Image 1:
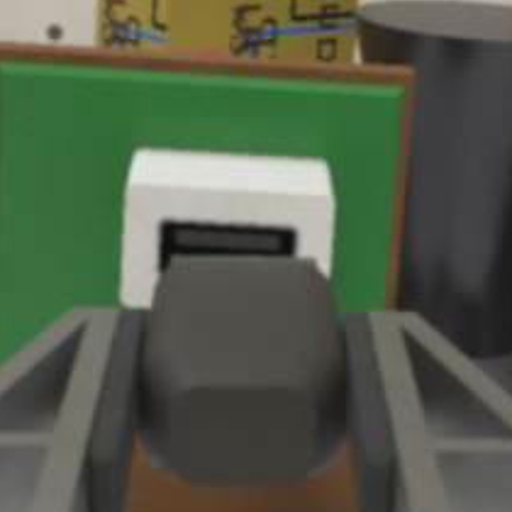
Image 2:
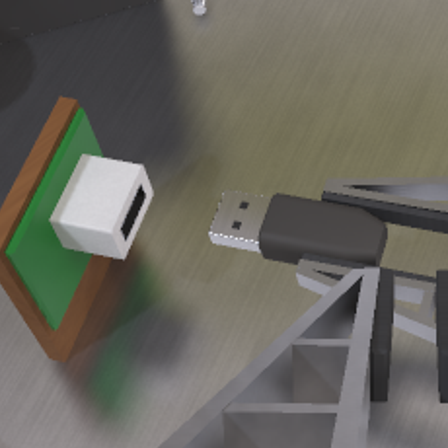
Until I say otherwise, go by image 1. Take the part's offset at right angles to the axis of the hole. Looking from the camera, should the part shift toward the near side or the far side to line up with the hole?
Far side

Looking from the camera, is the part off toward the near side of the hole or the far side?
Near side

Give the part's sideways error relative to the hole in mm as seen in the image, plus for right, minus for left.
+1.5 mm

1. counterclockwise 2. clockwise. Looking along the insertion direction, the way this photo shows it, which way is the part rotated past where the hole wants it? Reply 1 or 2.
1
